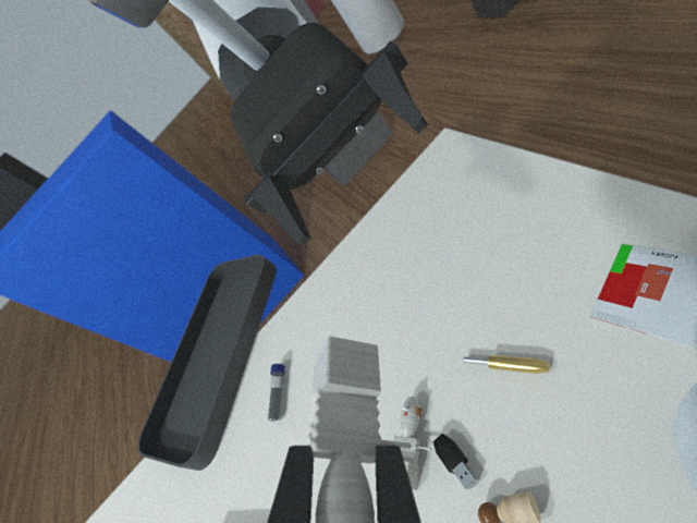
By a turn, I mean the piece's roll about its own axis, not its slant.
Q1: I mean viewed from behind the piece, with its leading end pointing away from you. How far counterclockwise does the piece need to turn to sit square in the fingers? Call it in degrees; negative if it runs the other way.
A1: 18
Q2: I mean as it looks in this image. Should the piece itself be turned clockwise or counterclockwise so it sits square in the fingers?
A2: Counterclockwise
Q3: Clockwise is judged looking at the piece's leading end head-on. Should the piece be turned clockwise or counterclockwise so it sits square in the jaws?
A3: Clockwise
